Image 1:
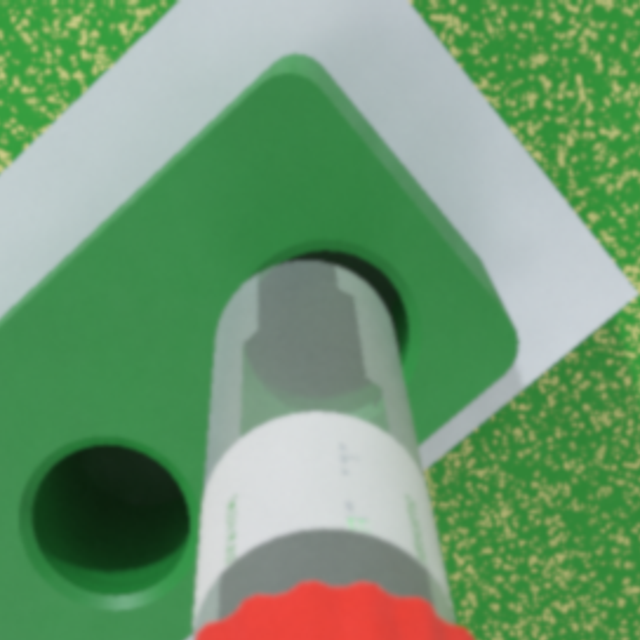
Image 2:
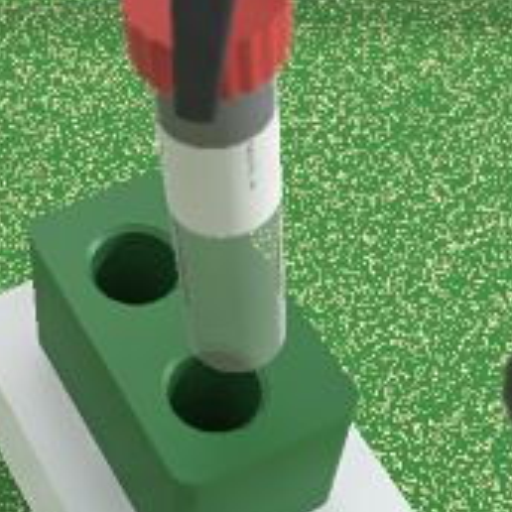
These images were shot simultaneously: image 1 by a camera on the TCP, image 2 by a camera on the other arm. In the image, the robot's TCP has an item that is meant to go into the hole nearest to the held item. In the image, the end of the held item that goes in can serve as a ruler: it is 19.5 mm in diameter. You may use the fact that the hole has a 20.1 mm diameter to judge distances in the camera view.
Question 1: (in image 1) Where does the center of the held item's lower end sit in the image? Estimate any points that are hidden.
(305, 346)

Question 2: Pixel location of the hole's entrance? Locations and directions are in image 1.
(326, 336)

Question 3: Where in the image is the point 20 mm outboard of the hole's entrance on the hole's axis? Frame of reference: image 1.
(325, 374)

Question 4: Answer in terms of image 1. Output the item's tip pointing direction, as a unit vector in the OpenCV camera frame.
[-0.04, -0.50, 0.87]

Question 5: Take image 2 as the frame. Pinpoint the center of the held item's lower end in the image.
(236, 333)

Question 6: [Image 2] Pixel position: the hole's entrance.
(214, 388)

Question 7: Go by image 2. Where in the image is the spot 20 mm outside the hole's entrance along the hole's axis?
(221, 336)

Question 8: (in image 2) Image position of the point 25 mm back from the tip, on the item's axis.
(230, 259)

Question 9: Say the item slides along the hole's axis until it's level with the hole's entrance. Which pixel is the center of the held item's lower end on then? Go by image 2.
(230, 381)

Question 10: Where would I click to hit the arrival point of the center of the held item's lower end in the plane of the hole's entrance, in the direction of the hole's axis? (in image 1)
(307, 313)

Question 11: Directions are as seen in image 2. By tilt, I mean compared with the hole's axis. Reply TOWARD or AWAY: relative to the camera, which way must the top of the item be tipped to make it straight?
AWAY

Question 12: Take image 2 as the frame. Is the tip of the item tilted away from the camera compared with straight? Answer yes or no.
yes

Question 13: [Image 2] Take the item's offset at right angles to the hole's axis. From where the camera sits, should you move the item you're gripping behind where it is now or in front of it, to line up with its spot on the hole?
In front

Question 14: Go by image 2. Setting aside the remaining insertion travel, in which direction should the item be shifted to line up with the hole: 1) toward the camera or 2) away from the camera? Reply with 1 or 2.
1

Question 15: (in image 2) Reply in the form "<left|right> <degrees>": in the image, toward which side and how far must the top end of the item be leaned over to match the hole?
right 7

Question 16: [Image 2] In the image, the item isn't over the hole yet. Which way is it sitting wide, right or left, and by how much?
Right, 3.0 mm

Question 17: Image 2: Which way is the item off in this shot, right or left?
It's off to the right.
